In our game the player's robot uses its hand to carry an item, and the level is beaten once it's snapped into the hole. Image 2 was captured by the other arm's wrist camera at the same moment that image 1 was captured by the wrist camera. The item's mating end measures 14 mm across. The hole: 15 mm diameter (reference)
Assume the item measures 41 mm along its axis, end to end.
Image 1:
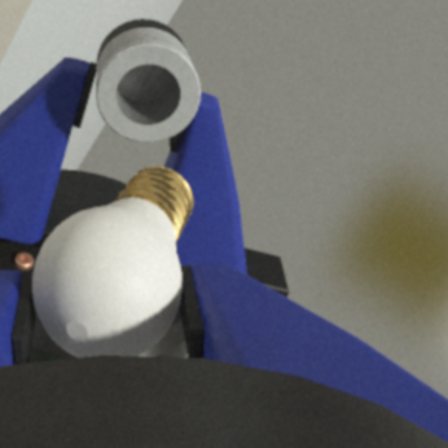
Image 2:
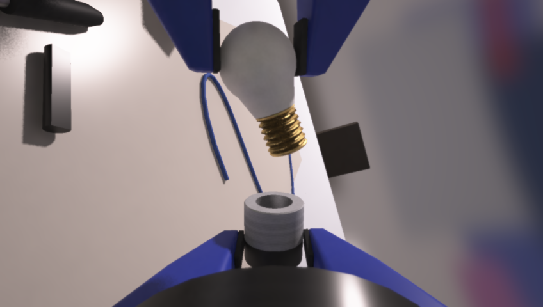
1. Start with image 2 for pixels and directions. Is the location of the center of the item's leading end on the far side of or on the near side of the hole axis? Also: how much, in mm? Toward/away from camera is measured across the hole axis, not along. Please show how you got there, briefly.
Image 2: leading end at (288, 148), hole at (274, 201)
Image 1: leading end at (161, 195), hole at (148, 95)
Let g be the gap along the axis, d the offset away from image 2's camera, and s the offset to the right in image 2
s ≈ 5.0 mm
In image 2 it looks 17.9 mm out along the axis: 0.93 g + 0.36 d - 0.01 s = 17.9
In image 1 it looks 20.4 mm out along the axis: 0.36 g - 0.82 d + 0.45 s = 20.4
Solving: g = 23.8 mm, d = -11.7 mm
Final answer: near side, 11.7 mm
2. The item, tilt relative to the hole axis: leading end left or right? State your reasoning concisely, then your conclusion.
Leading end at (288, 148)
30 mm back along its center line: (256, 61)
If it were straight, that would be at (290, 56)
The difference has a component of 33.9 px left
At about 3.17 px/mm, that's 33.9 / 3.17 = 10.7 mm
Its tail end leans asin(10.7 / 30) = 21° that way, so its leading end points right
Final answer: right
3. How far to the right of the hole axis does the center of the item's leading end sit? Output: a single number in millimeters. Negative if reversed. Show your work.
Leading end at (288, 148), hole at (274, 201)
Gap along the axis ≈ 23.7 mm
Pushed straight in, it lands at (287, 213)
Its miss has a component of 13.1 px right
Scale that way ≈ 2.63 px/mm
Offset = 13.1 / 2.63 = 5.0 mm
Final answer: +5.0
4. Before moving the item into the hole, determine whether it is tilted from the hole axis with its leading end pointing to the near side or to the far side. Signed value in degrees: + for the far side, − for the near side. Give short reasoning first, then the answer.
If it were straight, the item would be seen about 80° from end-on
It's seen about 73° from end-on
Its tail end leans 80 - 73 = 7° to the near side, so its leading end points to the far side
Final answer: +7
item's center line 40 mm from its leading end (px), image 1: (80, 325)
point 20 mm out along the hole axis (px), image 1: (155, 129)
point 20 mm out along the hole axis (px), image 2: (274, 152)
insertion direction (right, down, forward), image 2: [-0.01, 0.98, 0.19]
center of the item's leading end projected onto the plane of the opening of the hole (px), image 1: (152, 145)
